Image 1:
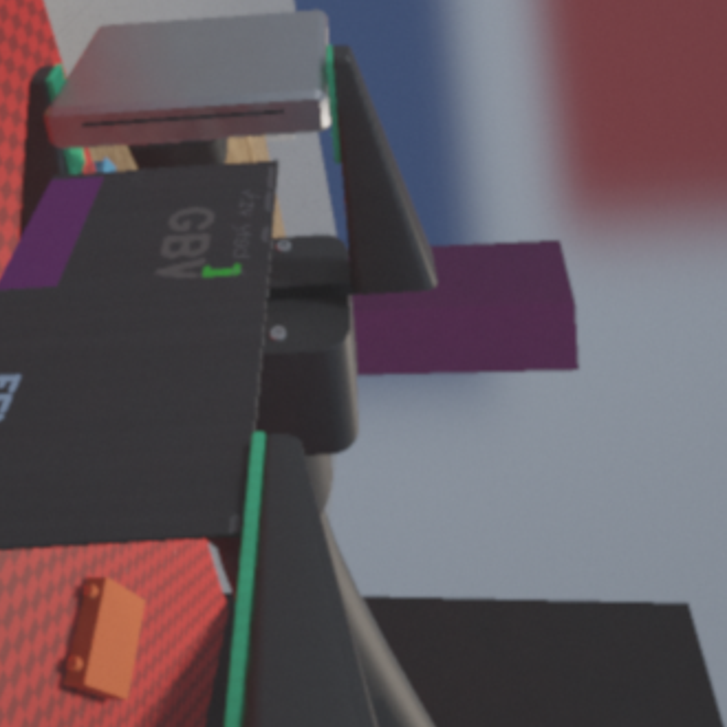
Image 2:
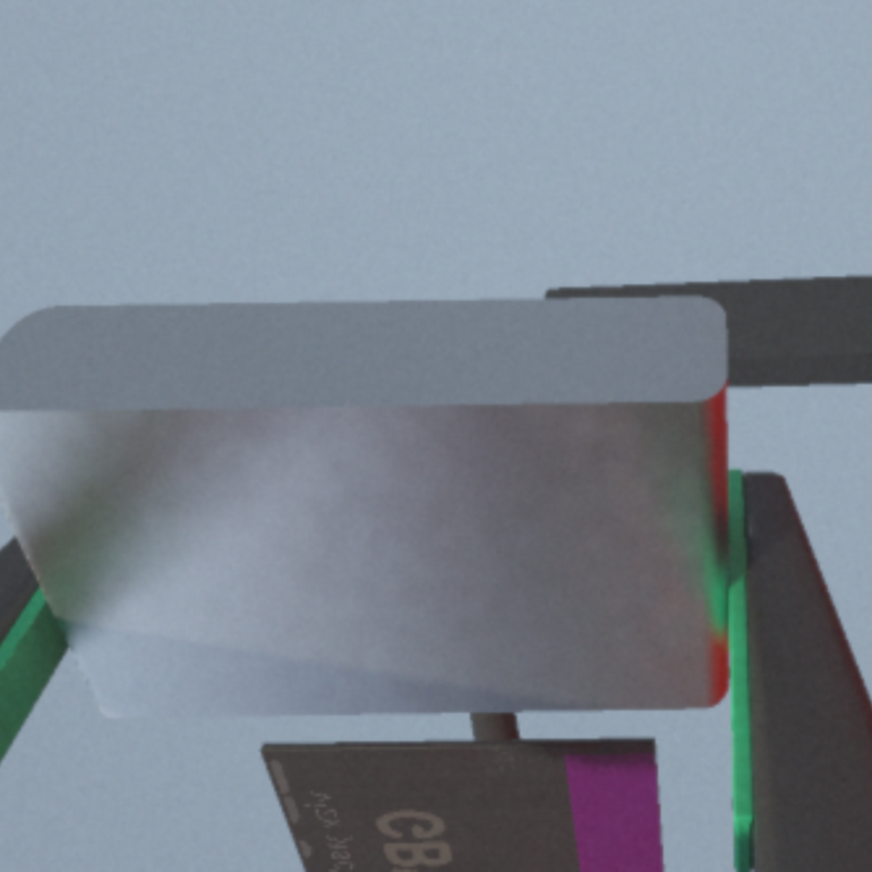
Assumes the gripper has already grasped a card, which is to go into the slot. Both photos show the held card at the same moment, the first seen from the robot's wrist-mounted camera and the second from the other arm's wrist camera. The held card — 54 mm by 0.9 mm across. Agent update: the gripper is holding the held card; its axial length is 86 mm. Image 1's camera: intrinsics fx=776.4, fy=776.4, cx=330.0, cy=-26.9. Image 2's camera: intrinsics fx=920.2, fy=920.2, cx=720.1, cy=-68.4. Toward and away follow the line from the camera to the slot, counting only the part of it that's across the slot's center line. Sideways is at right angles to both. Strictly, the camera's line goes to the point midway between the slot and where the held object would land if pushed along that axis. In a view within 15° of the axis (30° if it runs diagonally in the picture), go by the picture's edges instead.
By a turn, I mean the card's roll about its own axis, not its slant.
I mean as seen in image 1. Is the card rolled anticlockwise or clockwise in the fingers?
Anticlockwise

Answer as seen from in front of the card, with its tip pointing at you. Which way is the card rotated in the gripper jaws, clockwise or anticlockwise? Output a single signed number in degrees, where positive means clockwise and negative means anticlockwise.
5

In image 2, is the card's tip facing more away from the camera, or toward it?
Toward
